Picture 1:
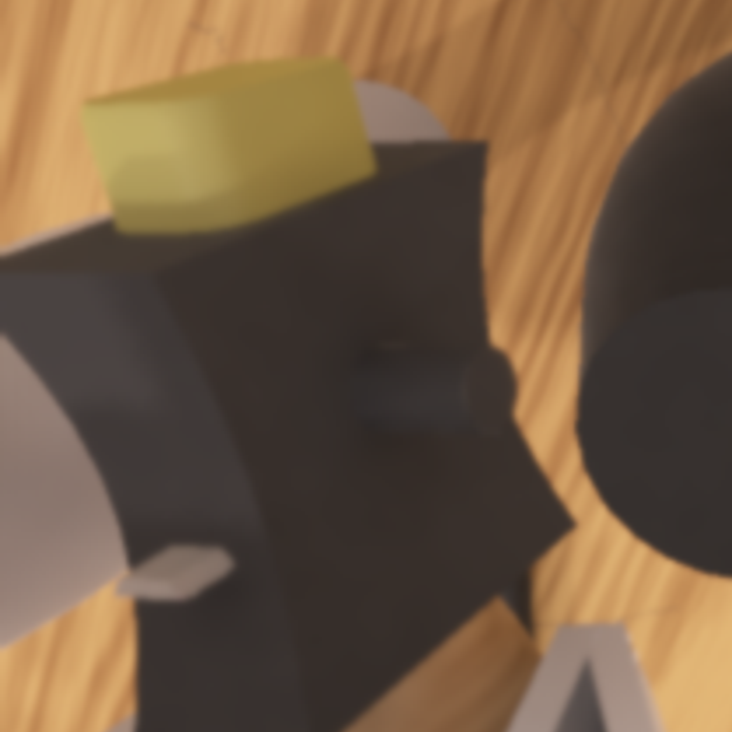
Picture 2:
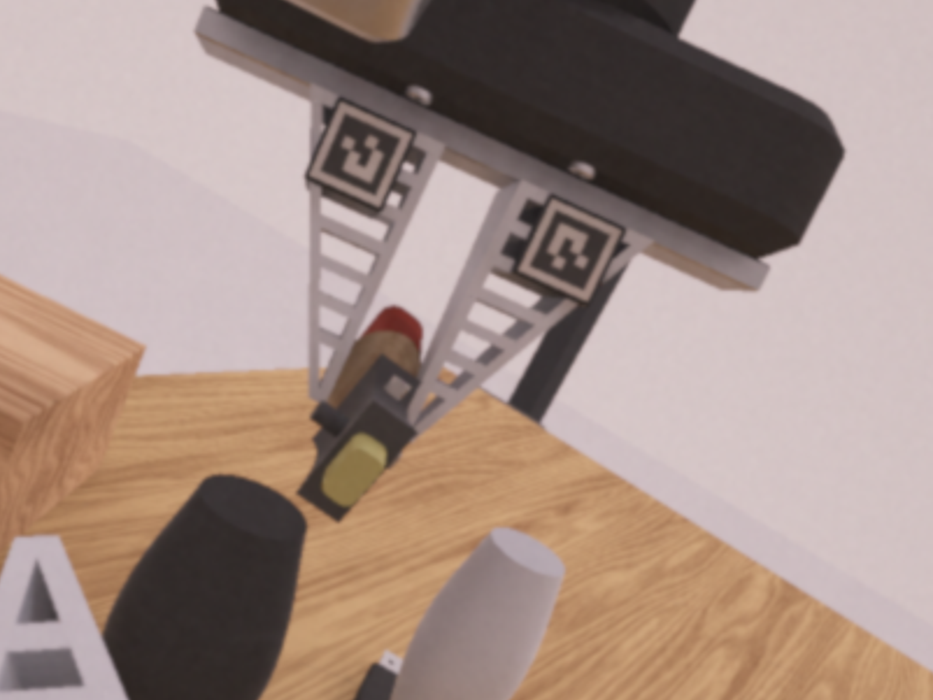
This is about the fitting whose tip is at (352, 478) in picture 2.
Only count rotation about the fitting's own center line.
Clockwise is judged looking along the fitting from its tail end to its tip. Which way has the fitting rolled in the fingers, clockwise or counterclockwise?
Counterclockwise
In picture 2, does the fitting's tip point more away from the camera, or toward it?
Toward
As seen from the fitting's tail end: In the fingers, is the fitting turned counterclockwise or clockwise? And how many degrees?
Counterclockwise, 12.7°
